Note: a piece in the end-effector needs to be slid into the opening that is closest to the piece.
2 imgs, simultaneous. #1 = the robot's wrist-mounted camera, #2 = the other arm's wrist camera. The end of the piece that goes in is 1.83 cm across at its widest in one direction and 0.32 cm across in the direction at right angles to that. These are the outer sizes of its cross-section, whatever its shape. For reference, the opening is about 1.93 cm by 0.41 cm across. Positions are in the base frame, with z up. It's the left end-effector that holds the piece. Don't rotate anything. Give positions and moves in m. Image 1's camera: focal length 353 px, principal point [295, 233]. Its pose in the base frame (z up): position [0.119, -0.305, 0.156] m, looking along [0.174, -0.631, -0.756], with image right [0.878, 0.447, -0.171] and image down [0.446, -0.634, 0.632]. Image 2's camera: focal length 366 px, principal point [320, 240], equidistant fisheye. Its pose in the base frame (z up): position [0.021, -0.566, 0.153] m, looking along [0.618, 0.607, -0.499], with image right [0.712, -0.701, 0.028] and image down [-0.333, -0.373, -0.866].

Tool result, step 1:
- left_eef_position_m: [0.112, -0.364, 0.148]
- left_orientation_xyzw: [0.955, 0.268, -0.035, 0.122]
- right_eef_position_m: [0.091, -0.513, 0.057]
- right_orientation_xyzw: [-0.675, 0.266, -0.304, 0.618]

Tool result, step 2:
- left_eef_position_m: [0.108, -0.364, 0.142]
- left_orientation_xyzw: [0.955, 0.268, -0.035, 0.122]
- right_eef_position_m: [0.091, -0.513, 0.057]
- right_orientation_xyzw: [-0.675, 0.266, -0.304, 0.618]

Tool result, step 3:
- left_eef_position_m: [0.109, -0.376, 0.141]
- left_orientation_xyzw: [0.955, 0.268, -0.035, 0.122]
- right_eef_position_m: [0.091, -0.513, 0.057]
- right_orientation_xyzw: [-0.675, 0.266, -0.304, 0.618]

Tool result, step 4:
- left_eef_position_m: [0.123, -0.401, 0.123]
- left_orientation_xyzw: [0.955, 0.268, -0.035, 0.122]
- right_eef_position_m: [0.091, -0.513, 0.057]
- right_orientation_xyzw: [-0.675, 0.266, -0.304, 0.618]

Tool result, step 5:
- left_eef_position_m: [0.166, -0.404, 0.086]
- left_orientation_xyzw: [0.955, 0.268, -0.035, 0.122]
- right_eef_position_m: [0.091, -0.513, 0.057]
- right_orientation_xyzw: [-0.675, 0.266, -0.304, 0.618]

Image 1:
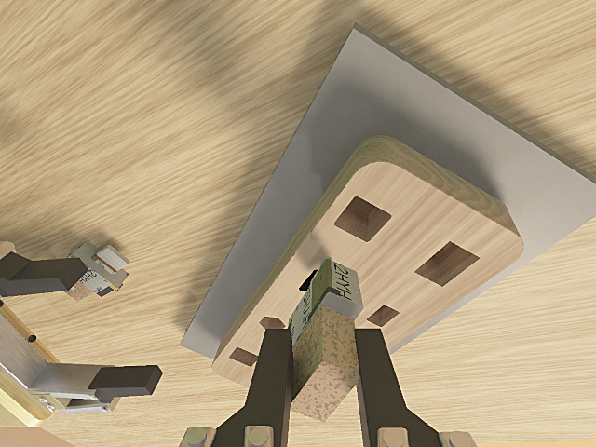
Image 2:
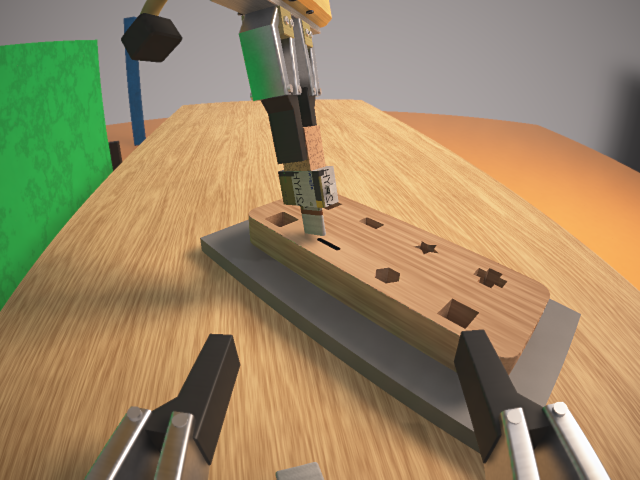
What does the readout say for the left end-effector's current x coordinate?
0.166 m
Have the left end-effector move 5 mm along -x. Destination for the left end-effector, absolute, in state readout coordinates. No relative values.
[0.161, -0.404, 0.086]
